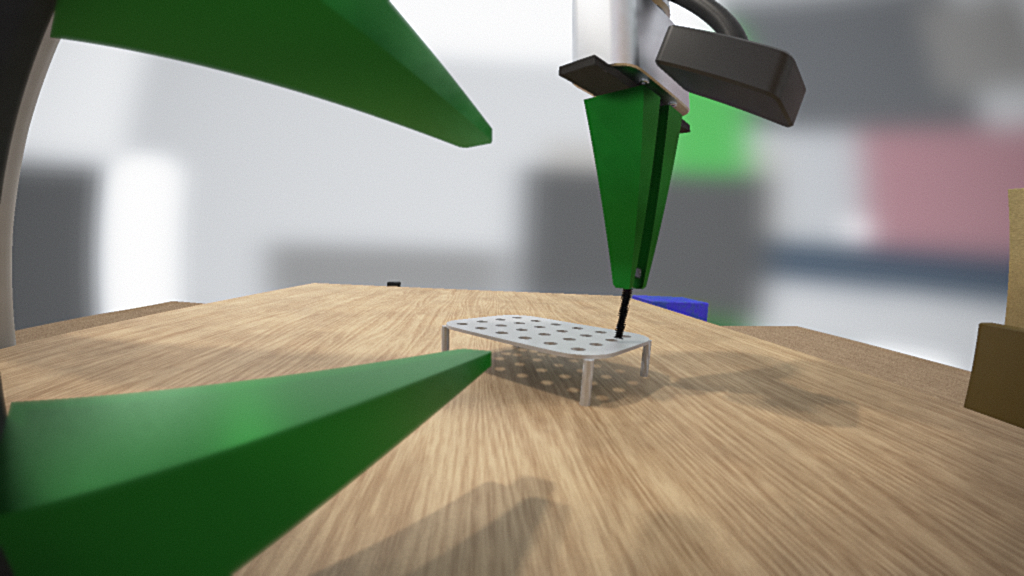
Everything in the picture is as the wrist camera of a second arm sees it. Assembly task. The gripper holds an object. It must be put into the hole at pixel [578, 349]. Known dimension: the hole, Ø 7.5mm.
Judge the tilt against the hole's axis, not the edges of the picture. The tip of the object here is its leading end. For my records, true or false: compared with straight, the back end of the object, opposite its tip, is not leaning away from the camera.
False
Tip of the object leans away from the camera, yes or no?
No
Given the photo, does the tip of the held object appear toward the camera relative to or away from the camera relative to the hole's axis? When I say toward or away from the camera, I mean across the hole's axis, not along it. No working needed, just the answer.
away
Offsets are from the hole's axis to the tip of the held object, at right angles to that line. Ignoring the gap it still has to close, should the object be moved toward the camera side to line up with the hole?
Yes
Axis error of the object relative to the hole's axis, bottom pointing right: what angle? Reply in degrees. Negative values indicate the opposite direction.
-7
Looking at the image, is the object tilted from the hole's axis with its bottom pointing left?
yes
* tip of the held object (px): (618,338)
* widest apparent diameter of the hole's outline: 15 px
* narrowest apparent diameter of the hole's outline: 3 px
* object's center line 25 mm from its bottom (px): (626,293)
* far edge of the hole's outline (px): (578,347)
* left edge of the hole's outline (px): (570,348)
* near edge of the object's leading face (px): (618,338)
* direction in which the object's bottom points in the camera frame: [-0.19, 0.98, -0.04]
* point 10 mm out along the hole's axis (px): (579,328)
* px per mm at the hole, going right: 2.1
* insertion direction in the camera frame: [-0.05, 1.00, 0.08]
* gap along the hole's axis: 1.9 mm
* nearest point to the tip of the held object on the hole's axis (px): (578,345)
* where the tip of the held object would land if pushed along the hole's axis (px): (618,341)
